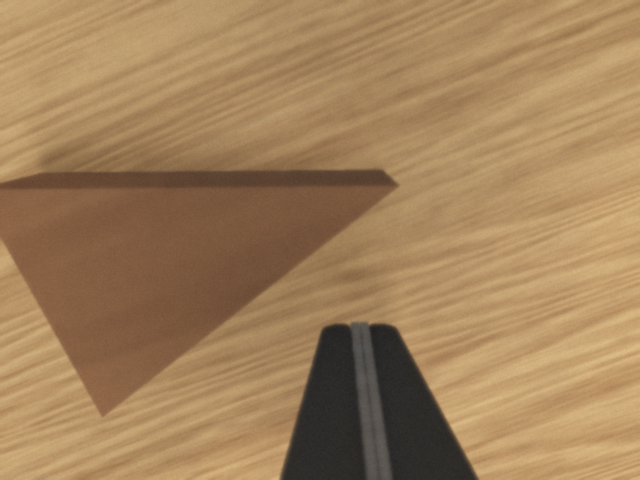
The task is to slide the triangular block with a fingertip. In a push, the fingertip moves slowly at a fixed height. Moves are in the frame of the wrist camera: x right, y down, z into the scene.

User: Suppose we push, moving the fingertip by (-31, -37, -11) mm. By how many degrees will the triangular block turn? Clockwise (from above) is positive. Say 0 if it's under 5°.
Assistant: -47

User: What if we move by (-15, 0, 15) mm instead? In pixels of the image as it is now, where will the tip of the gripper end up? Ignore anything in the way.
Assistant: (293, 321)
